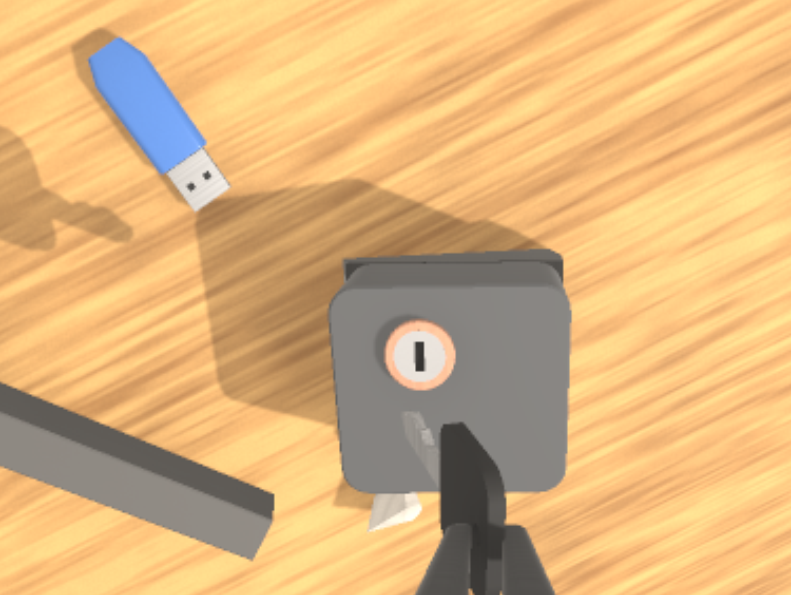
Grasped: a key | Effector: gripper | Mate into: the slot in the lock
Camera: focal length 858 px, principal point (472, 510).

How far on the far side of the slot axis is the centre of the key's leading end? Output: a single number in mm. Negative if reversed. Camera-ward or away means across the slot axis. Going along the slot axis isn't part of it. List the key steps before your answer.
Tip at (406, 415), slot at (419, 356)
Gap along the axis ≈ 31.3 mm
Pushed straight in, it lands at (417, 376)
Its miss has a component of 19.2 px away from the camera
Scale that way ≈ 3.76 px/mm
Offset = 19.2 / 3.76 = 5.1 mm
Answer: +5.1
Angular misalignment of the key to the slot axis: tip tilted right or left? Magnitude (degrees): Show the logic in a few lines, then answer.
Tip at (406, 415)
50 mm back along its center line: (482, 529)
If it were straight, that would be at (380, 510)
The difference has a component of 103.5 px right
At about 5.66 px/mm, that's 103.5 / 5.66 = 18.3 mm
Its rear end leans asin(18.3 / 50) = 21° that way, so its tip points left
Answer: left, 21°
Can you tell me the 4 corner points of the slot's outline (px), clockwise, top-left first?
(414, 341), (423, 341), (425, 371), (415, 371)
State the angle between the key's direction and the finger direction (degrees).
21°
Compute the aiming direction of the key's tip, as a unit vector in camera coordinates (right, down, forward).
[-0.33, -0.49, 0.80]
